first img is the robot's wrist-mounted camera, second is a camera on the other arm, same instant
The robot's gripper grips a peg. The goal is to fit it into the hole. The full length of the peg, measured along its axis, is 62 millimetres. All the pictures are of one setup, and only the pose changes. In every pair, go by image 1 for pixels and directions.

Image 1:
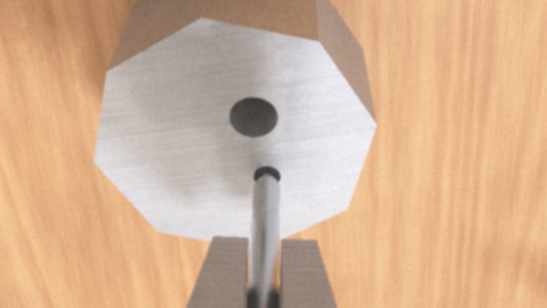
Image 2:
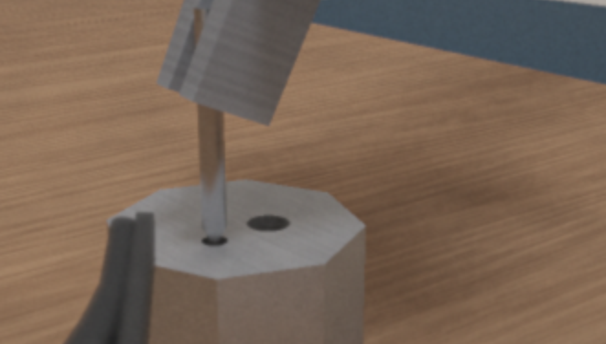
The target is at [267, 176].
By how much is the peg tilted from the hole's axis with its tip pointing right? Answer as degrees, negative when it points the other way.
0
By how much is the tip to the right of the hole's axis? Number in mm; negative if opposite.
0.0
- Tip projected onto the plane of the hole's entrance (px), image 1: [267, 176]
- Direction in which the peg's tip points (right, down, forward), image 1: [0.03, -0.45, 0.89]

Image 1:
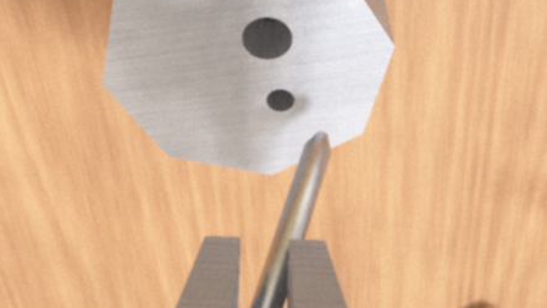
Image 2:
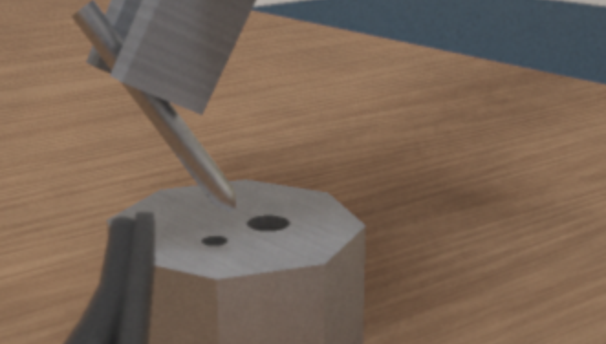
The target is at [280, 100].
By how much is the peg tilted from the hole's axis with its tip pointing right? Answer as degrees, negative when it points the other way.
19
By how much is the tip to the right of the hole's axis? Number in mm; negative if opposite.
10.0
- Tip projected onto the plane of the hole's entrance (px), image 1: [321, 100]
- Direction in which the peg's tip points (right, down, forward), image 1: [0.33, -0.83, 0.46]
